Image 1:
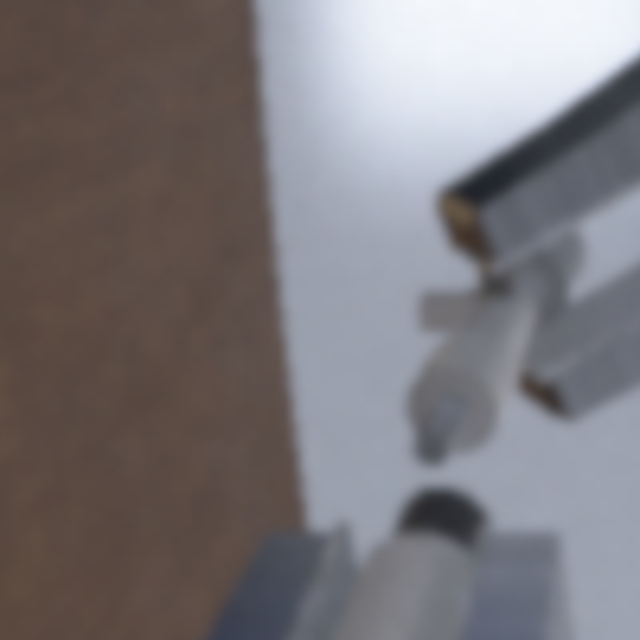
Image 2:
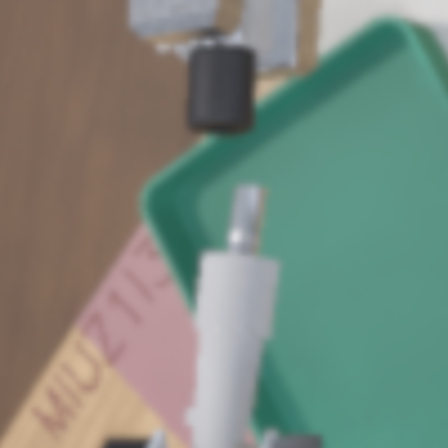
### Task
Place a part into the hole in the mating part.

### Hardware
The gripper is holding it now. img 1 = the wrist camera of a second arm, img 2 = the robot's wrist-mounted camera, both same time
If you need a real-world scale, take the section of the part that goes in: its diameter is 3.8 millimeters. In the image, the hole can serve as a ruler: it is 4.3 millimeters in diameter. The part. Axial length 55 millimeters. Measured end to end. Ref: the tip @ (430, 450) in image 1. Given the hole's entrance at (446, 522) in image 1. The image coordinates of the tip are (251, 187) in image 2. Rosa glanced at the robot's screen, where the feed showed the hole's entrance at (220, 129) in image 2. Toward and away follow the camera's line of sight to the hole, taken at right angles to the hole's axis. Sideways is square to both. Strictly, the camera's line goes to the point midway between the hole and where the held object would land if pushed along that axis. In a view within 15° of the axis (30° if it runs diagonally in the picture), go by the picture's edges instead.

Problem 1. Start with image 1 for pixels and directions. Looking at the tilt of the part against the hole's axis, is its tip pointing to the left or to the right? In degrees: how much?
left, 4 degrees
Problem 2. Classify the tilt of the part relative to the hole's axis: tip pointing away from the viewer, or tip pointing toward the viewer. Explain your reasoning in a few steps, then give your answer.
Tip at (430, 450)
50 mm back along its center line: (534, 266)
If it were straight, that would be at (521, 217)
The difference has a component of 39.4 px away from the viewer
At about 7.47 px/mm, that's 39.4 / 7.47 = 5.3 mm
Its back end leans asin(5.3 / 50) = 6° that way, so its tip points toward the viewer
Final answer: toward
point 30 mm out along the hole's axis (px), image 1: (504, 357)
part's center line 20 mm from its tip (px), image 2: (230, 347)
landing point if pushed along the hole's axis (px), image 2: (253, 131)
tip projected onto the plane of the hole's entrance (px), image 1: (413, 493)
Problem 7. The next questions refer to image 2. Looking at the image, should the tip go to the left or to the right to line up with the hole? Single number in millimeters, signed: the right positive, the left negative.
-4.1
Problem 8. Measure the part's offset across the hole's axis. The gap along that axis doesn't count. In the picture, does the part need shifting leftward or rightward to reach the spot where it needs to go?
It needs shifting leftward.
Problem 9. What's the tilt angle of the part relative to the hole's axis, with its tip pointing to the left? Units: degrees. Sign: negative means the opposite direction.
-7
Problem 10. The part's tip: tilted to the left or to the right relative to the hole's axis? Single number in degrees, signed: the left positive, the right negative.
-7
